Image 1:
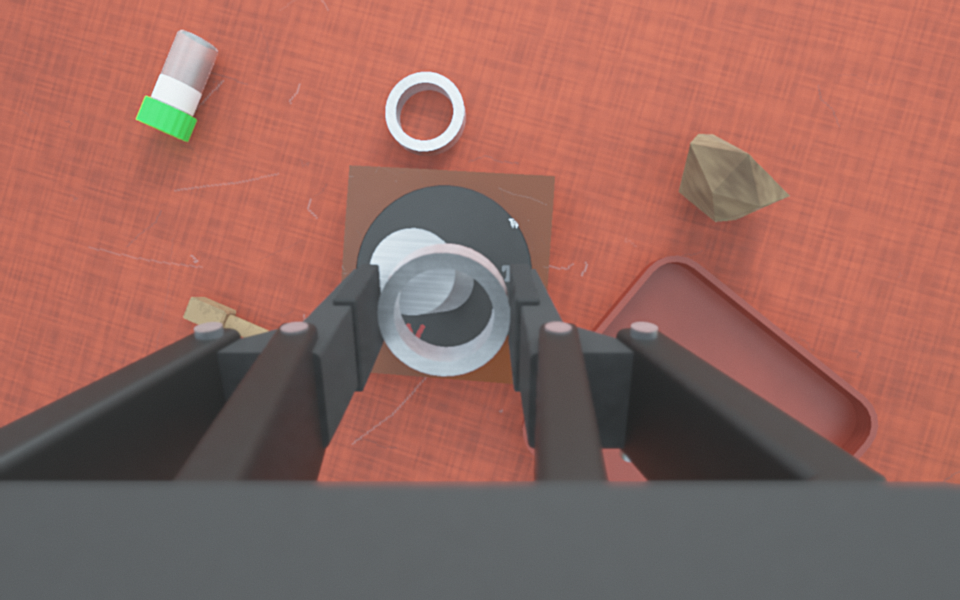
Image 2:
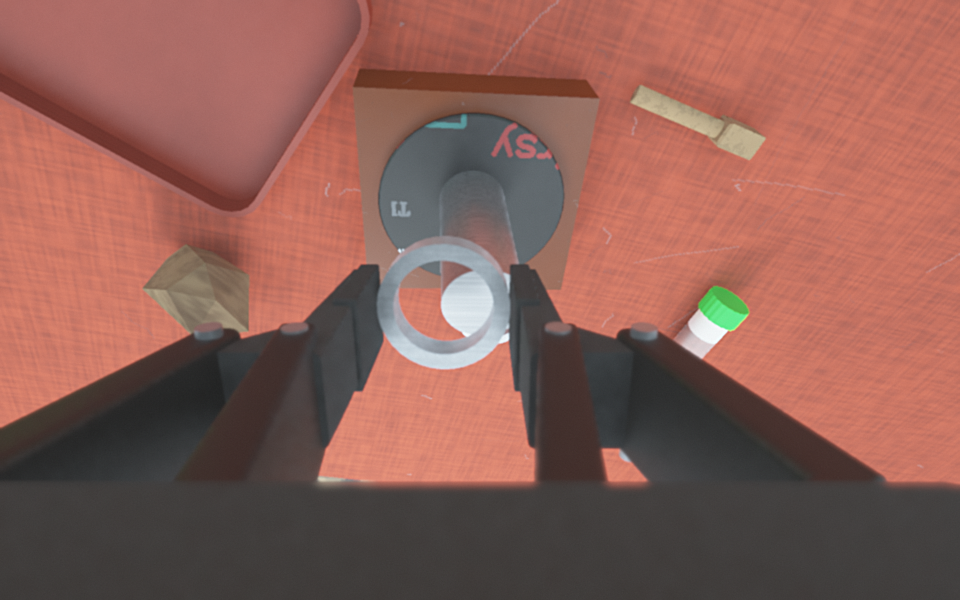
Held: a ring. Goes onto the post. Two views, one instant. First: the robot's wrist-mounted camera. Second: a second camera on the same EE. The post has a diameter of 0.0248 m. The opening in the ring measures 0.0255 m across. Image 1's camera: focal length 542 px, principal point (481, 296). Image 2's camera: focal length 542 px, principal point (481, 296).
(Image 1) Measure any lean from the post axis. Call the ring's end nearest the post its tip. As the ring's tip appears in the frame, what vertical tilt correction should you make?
Tip tilted down

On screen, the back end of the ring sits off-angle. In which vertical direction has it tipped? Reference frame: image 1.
Down

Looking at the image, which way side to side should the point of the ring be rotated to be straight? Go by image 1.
Right

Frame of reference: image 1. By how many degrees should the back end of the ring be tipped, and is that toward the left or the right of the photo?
4°, toward the left.

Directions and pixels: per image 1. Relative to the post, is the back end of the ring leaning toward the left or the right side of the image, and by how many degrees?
Toward the right side, 4 degrees

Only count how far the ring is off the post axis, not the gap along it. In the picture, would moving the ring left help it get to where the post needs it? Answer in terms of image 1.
Yes

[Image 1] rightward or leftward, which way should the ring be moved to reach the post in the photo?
leftward

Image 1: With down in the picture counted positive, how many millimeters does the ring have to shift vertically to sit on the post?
-9.3 mm
